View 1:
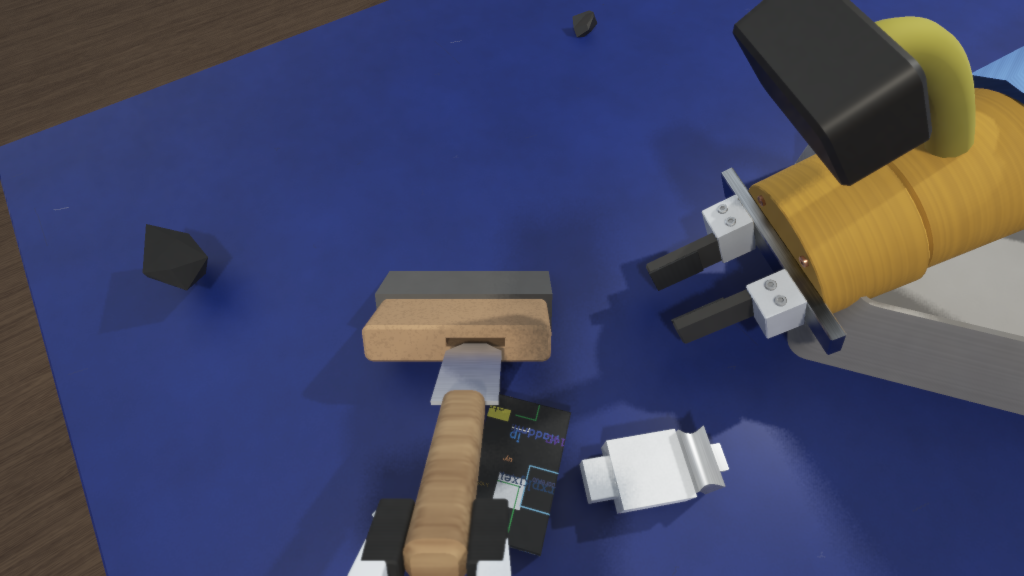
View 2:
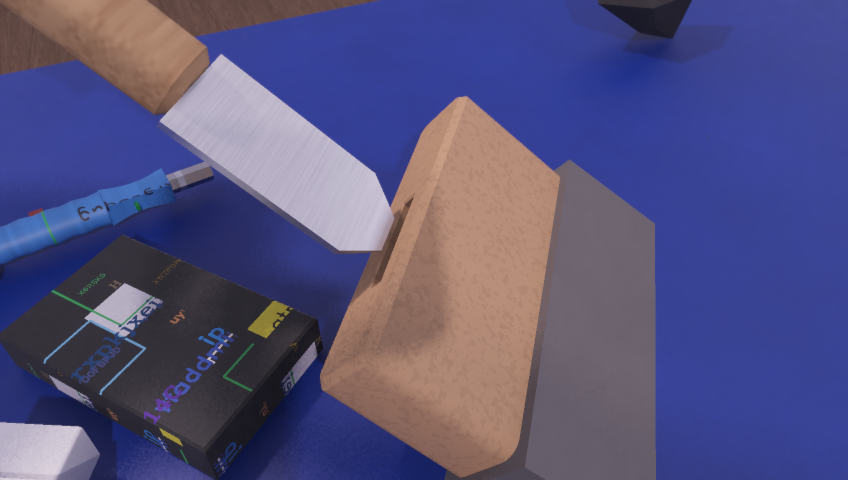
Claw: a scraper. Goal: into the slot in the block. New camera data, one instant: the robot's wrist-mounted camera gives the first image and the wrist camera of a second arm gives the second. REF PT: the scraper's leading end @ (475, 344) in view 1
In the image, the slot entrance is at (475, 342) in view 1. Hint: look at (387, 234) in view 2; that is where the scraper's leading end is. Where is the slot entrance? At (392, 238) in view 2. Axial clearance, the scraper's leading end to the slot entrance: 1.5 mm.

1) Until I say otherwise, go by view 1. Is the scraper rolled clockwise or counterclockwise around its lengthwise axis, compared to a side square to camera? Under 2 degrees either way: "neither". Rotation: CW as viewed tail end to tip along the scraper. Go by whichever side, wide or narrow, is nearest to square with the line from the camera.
counterclockwise
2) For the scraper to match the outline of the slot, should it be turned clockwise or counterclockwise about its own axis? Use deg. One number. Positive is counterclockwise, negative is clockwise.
0
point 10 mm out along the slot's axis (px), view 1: (473, 353)
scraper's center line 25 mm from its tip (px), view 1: (470, 372)
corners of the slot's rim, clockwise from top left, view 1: (445, 338), (504, 338), (504, 346), (446, 346)
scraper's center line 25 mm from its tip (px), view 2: (285, 159)
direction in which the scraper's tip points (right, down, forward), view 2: [0.76, 0.58, 0.30]
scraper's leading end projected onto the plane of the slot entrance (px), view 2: (392, 238)
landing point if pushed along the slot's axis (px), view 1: (475, 342)
